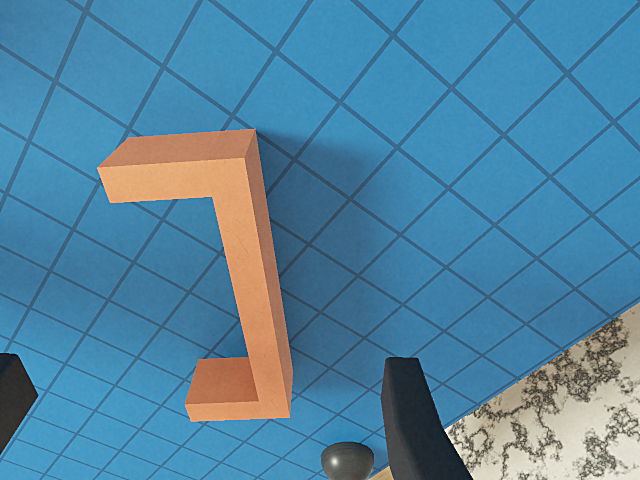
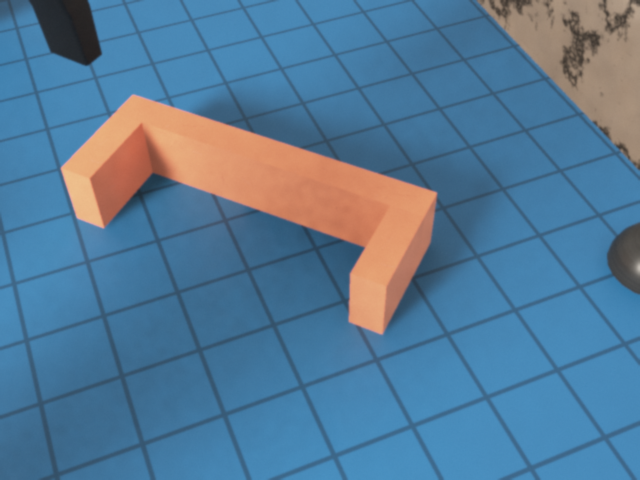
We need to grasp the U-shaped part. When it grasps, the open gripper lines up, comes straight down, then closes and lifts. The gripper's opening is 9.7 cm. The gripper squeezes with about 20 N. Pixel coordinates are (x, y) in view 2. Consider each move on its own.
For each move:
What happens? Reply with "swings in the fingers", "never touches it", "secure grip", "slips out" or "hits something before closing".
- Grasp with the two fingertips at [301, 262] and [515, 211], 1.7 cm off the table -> secure grip
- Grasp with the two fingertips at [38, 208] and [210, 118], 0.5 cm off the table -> slips out
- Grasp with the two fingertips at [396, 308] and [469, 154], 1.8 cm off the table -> hits something before closing
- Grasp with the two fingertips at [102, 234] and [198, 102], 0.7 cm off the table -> secure grip
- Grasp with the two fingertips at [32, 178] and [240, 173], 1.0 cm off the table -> hits something before closing
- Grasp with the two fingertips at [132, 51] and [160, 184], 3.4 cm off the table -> never touches it
